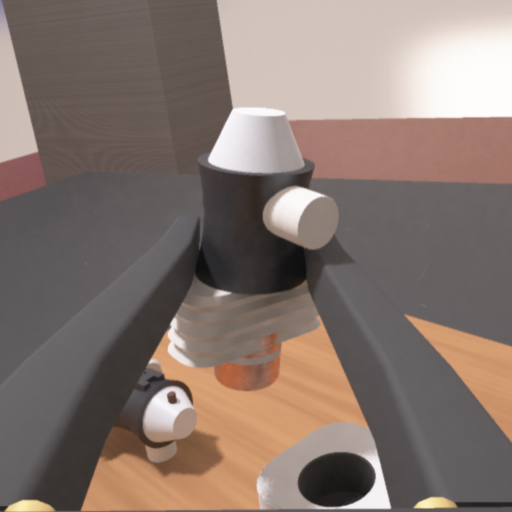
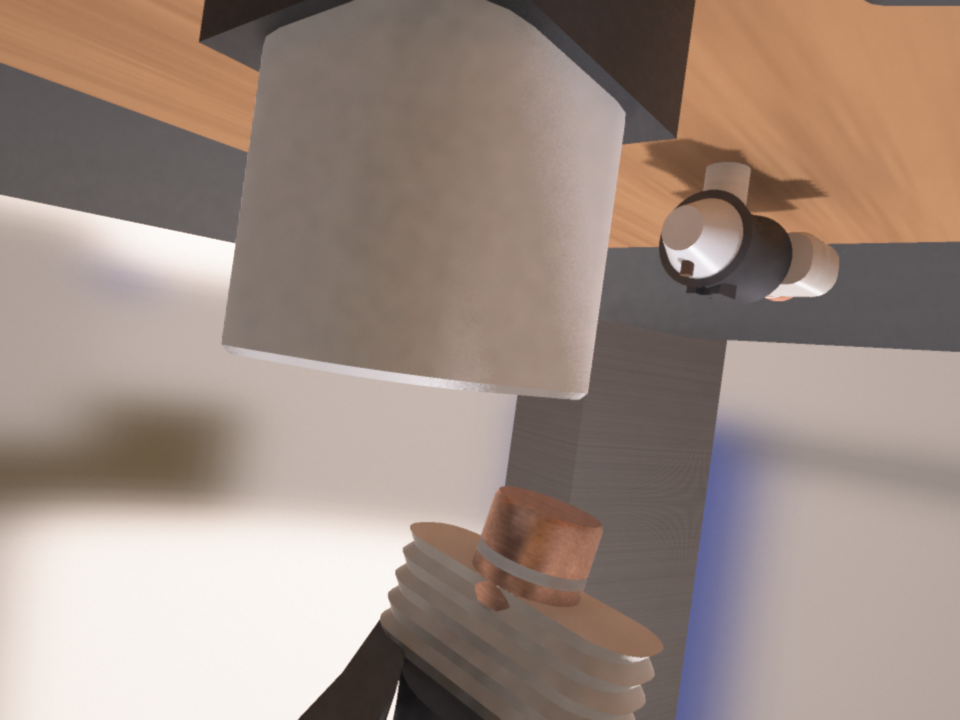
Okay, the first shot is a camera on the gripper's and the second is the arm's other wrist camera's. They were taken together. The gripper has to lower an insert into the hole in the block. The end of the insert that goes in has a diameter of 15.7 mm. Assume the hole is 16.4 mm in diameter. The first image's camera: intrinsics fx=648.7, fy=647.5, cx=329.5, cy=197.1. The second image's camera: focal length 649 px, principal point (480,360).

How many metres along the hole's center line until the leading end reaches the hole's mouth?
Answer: 0.0159 m
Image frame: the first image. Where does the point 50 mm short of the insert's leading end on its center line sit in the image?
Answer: (256,173)
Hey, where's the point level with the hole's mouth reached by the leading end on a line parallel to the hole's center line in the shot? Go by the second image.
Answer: (565,392)
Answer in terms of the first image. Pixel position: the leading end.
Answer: (246,374)
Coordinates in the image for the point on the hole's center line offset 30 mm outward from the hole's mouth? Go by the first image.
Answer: (321,357)
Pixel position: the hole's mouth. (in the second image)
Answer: (425,378)
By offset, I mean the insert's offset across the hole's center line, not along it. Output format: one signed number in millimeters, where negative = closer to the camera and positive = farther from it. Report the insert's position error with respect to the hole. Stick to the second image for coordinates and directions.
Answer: 22.3
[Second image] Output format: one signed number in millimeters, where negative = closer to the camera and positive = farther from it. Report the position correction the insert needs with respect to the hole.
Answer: -22.3
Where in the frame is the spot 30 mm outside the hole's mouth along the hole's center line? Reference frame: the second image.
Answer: (386,660)
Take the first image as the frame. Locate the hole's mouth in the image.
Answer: (336,478)
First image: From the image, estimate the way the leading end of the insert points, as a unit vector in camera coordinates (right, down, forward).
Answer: [-0.08, 0.96, 0.26]
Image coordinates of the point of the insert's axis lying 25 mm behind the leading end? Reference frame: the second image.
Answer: (493,676)
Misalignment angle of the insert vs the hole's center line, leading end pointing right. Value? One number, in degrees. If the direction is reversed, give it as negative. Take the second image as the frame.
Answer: 10.5
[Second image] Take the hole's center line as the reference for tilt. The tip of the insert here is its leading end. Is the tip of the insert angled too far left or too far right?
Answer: Too far right
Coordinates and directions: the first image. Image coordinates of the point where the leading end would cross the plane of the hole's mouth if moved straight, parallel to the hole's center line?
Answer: (255,430)
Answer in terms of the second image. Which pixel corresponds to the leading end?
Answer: (550,505)
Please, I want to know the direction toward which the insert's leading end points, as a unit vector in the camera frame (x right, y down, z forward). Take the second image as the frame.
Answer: [0.32, -0.95, 0.00]
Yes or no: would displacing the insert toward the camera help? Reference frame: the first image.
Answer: Yes
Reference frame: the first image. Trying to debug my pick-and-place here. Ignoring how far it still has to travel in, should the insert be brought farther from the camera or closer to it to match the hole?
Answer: Closer
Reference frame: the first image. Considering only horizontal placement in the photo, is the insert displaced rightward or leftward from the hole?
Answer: It's displaced leftward.
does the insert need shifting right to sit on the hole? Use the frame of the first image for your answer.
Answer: yes
